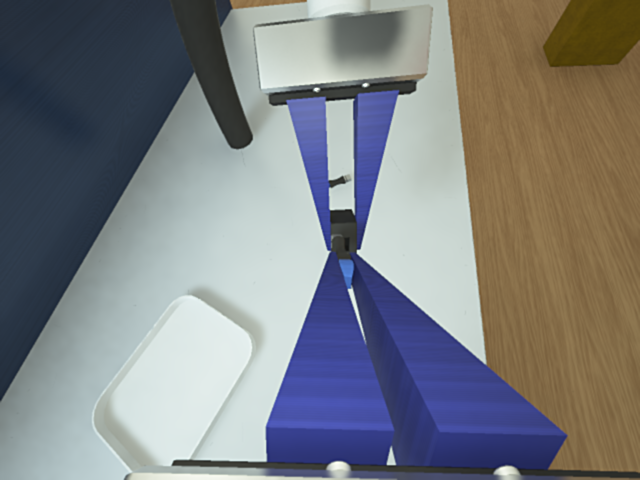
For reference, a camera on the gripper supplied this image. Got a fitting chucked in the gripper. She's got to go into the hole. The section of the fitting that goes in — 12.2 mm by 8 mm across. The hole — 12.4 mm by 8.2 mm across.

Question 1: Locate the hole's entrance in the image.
[344, 244]
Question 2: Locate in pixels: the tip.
[336, 241]
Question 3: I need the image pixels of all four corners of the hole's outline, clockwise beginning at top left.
[339, 238], [349, 237], [349, 251], [339, 251]
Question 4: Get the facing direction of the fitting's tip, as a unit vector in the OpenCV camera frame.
[0.01, -0.35, 0.94]
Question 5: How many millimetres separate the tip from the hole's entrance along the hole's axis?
10 mm
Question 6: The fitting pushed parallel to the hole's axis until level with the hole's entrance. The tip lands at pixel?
[335, 237]
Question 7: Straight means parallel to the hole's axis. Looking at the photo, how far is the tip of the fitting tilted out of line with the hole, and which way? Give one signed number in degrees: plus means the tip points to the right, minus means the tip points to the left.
-4°
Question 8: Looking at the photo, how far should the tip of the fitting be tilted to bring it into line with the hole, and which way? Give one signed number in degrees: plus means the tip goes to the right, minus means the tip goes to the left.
4°
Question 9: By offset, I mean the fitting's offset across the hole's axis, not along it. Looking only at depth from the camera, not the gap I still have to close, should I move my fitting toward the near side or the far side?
Toward the far side.
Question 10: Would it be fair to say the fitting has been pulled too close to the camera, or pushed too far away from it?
pulled
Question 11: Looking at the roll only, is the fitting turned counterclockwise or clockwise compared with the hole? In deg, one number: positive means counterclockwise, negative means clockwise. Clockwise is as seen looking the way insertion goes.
-6
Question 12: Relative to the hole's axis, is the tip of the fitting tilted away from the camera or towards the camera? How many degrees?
Towards, 1 degree
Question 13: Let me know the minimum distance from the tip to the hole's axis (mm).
10 mm
